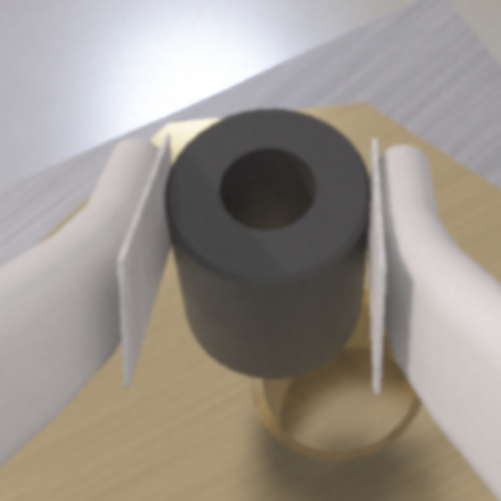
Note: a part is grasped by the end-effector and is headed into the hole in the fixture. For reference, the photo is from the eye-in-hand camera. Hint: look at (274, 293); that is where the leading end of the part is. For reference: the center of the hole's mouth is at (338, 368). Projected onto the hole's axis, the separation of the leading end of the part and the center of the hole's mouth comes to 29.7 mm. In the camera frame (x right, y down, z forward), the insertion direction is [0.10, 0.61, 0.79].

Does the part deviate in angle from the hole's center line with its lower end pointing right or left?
left
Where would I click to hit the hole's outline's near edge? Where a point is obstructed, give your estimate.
(362, 443)
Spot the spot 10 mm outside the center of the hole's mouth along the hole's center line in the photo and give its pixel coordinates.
(332, 344)
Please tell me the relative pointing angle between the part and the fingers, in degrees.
59.1°
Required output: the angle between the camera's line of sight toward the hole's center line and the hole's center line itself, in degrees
22.7°
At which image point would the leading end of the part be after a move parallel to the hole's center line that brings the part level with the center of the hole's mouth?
(300, 370)
